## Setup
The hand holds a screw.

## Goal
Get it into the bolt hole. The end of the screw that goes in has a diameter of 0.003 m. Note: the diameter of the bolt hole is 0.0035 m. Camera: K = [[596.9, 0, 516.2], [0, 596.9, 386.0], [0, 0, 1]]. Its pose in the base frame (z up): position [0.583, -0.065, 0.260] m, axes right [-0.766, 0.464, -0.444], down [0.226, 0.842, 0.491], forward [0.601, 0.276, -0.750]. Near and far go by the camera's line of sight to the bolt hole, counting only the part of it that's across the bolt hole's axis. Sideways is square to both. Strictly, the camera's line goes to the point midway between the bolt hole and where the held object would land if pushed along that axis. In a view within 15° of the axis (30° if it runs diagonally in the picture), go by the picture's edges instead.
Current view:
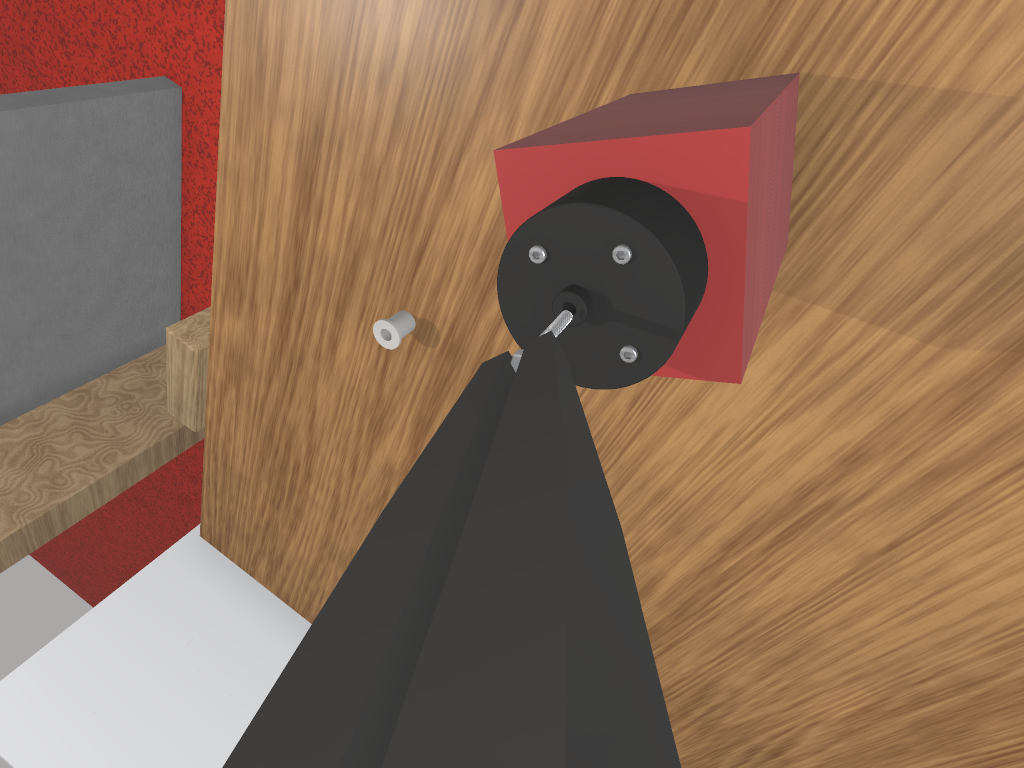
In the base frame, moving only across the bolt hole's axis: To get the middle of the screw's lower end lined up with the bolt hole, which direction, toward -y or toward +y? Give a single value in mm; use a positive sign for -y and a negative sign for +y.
0.6
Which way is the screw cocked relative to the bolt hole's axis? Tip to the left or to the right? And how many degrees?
left, 0.2 deg
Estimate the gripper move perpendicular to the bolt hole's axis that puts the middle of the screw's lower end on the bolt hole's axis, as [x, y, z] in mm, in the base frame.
[0.6, -0.6, 0.0]
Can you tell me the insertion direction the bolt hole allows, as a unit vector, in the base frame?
[0.00, 0.00, -1.00]
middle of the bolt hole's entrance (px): (568, 309)
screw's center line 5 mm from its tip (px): (558, 325)
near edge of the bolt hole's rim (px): (572, 305)
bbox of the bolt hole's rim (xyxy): [561, 303, 575, 316]
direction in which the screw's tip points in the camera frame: [0.44, -0.49, 0.75]
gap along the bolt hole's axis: 2.7 mm
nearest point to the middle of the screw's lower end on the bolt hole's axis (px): (564, 314)
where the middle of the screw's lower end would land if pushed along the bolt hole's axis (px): (571, 311)
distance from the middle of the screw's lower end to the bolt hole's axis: 0.8 mm
